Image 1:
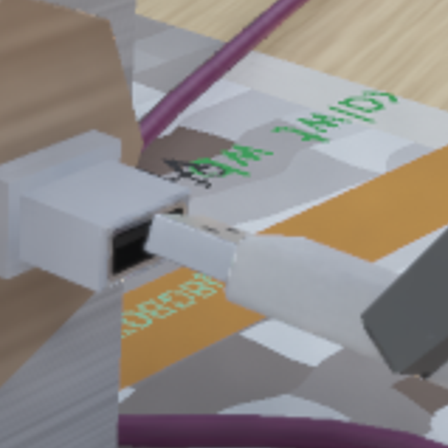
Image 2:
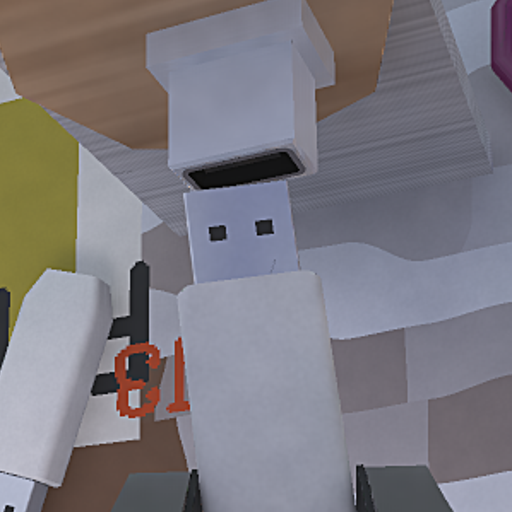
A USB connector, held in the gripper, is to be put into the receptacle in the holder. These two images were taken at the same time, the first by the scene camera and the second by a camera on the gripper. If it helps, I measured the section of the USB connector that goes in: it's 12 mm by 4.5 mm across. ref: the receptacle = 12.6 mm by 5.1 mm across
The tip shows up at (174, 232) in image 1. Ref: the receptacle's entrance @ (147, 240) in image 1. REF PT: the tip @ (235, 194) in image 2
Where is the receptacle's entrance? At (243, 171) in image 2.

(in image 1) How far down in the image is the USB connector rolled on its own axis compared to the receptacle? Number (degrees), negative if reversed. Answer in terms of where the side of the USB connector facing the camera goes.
-20

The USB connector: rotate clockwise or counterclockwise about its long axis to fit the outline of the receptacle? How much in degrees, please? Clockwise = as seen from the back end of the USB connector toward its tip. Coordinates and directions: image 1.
20 degrees counterclockwise

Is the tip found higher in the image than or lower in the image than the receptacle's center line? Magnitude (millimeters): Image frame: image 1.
2.0 mm higher

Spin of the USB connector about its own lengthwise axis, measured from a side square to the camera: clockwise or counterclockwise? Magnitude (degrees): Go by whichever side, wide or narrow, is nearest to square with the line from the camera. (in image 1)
9 degrees counterclockwise

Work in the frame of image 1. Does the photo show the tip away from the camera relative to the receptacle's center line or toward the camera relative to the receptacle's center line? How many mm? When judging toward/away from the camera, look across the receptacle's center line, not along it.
1.3 mm toward

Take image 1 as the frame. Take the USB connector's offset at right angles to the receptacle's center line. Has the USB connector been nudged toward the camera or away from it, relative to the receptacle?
Toward it

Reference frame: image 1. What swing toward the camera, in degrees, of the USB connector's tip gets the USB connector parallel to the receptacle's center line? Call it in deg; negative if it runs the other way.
-6

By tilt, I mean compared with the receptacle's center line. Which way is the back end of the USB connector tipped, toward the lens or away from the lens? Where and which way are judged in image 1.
Away from the lens
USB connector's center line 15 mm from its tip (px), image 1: (284, 275)
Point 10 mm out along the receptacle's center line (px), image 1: (214, 266)
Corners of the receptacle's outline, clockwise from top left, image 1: (112, 236), (183, 205), (180, 245), (110, 276)
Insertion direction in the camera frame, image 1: [-0.75, -0.28, 0.60]
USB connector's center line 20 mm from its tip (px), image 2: (257, 356)
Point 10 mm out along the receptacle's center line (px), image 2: (245, 249)
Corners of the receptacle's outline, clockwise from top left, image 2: (186, 172), (286, 150), (301, 171), (204, 192)
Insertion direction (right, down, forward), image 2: [-0.02, -0.97, 0.24]
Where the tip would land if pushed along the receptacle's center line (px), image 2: (235, 162)
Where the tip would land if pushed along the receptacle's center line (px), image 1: (147, 222)
